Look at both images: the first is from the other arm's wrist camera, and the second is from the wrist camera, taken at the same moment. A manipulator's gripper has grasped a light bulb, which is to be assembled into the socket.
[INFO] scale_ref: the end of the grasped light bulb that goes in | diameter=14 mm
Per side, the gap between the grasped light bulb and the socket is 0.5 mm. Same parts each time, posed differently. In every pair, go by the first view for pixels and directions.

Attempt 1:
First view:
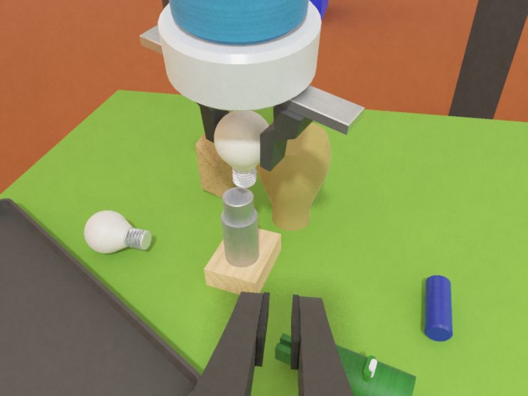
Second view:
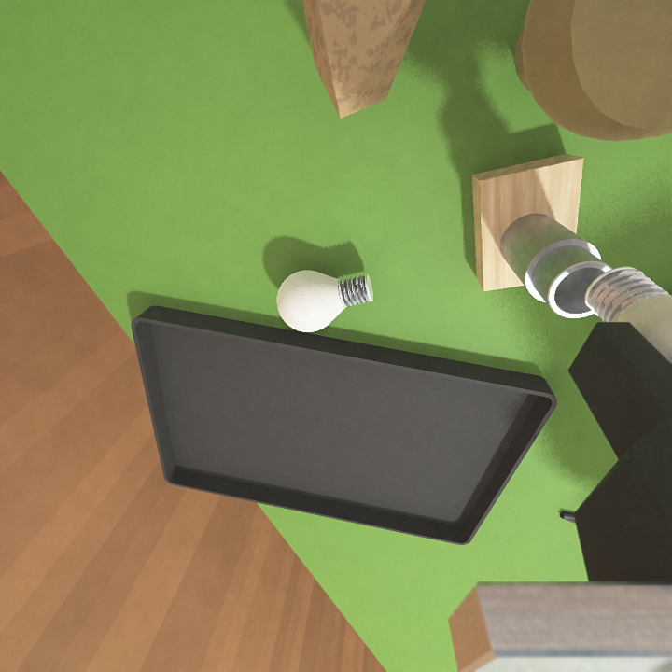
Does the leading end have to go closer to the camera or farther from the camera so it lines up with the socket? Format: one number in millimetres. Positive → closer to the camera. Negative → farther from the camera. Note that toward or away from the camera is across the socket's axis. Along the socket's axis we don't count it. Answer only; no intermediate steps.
+3

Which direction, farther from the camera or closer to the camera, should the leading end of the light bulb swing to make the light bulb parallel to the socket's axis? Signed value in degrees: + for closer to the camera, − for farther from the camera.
+11

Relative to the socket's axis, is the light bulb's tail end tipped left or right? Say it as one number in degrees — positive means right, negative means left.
+1

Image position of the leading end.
(244, 179)

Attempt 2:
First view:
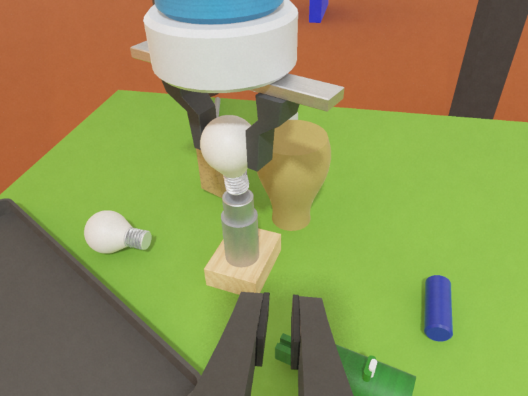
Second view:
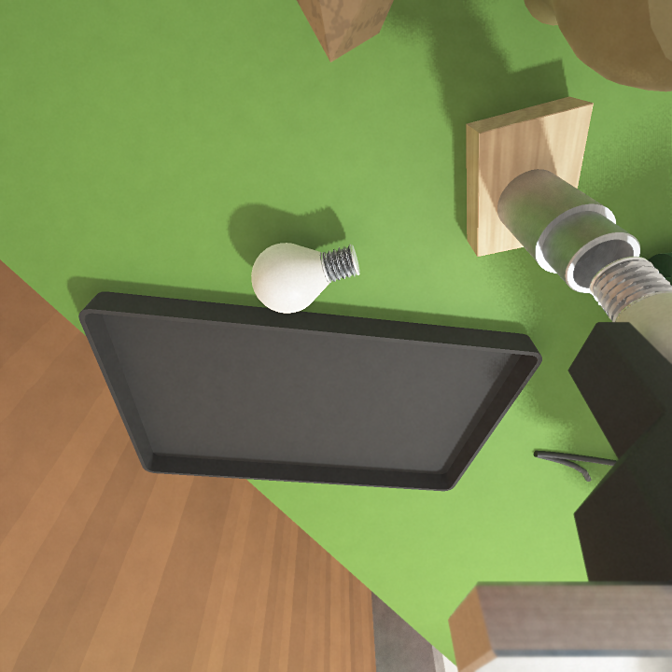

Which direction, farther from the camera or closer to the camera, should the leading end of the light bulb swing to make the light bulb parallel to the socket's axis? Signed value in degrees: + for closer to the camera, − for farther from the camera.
+6

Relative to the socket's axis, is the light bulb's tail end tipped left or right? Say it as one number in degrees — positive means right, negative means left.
-5

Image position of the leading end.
(237, 187)

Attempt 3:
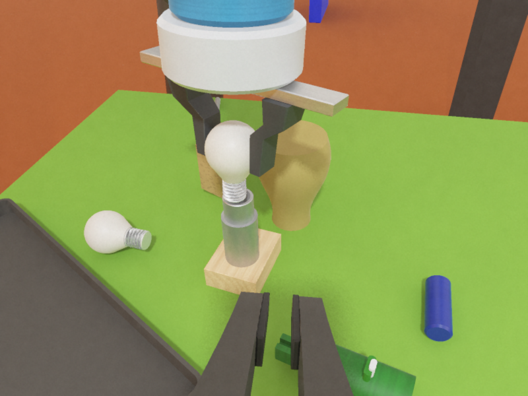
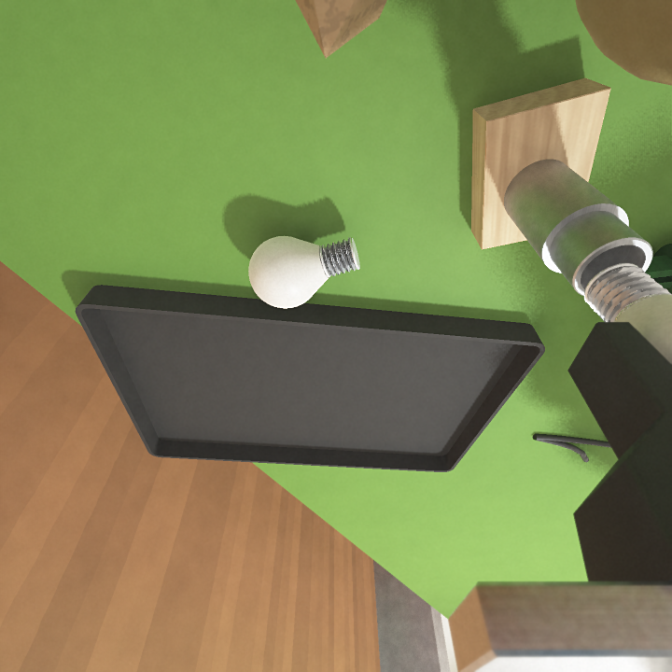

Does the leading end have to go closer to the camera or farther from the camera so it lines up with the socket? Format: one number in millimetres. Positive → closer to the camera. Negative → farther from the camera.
-2

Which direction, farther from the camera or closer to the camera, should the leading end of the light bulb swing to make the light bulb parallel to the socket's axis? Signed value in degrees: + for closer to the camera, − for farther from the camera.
0

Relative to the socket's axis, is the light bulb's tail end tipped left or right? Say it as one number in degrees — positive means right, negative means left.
+2

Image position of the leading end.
(234, 195)

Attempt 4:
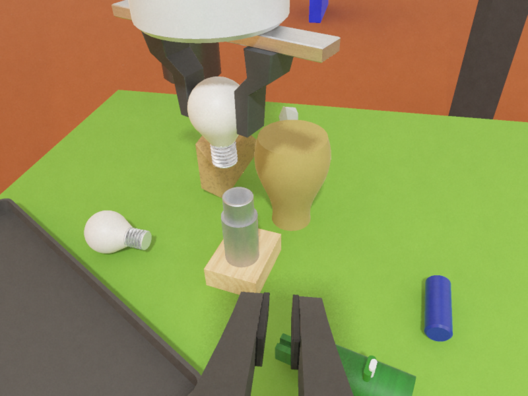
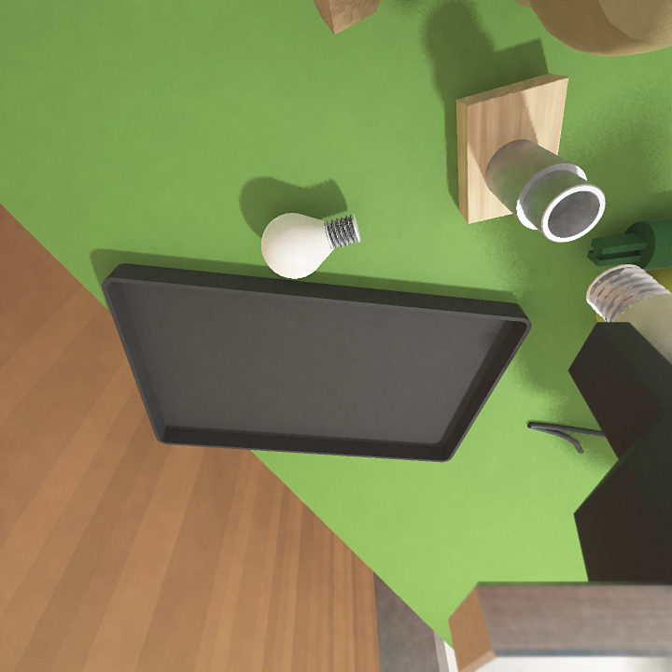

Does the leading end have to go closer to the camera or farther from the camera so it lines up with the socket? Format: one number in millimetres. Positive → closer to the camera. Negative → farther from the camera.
-5

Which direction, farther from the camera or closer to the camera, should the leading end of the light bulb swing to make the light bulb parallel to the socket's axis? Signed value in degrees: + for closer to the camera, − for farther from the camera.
+1

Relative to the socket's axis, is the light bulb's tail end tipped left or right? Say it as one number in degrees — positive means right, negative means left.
-1

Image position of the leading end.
(225, 161)
